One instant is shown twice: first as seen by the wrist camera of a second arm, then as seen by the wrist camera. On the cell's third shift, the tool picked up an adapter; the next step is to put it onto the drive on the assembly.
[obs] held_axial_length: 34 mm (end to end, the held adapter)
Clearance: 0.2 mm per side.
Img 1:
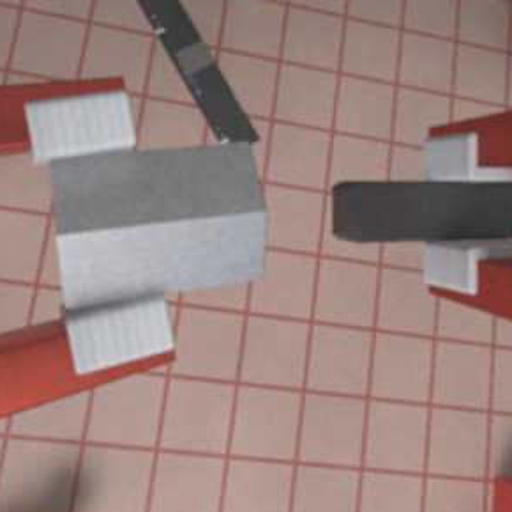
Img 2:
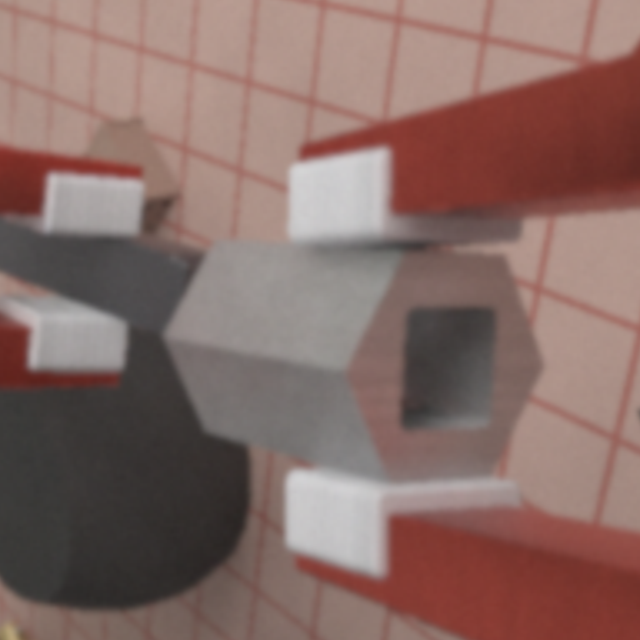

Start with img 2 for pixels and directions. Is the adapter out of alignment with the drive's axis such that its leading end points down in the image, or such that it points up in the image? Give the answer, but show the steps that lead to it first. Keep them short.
Leading end at (254, 335)
30 mm back along its center line: (420, 363)
If it were straight, that would be at (413, 390)
The difference has a component of 27.9 px up in the image
At about 9.11 px/mm, that's 27.9 / 9.11 = 3.1 mm
Its tail end leans asin(3.1 / 30) = 6° that way, so its leading end points down in the image
Answer: down
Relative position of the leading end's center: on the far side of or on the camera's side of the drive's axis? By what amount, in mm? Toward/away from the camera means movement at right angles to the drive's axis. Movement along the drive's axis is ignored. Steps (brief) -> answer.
Img 2: leading end at (254, 335), drive at (208, 299)
Img 1: leading end at (247, 209), drive at (339, 211)
Let g be the gap along the axis, d the offset away from img 2's camera, and s the offset downward in img 2
s ≈ 2.7 mm
In img 2 it looks 7.1 mm out along the axis: 0.57 g + 0.82 d - 0.01 s = 7.1
In img 1 it looks 17.5 mm out along the axis: 0.92 g + 0.38 d - 0.11 s = 17.5
Solving: g = 22.1 mm, d = -6.7 mm
Answer: 6.7 mm to the camera's side
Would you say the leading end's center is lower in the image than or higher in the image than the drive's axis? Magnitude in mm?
2.7 mm lower
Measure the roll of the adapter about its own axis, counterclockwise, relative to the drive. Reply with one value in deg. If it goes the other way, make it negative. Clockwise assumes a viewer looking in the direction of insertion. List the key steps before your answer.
Across its leading end, its midline runs from (249, 428) to (259, 240)
Matched to the drive, that would run from (247, 428) to (261, 240)
So it's rolled about 1° counterclockwise
Answer: 1
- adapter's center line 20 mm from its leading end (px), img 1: (140, 221)
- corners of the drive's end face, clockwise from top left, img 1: (330, 186), (350, 186), (350, 238), (330, 234)
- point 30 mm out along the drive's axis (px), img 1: (199, 213)
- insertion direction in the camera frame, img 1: [0.95, 0.00, 0.31]
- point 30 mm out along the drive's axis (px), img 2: (337, 341)
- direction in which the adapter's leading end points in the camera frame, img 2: [-0.43, -0.08, 0.90]
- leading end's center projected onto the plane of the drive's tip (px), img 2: (166, 304)
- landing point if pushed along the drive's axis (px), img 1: (354, 208)
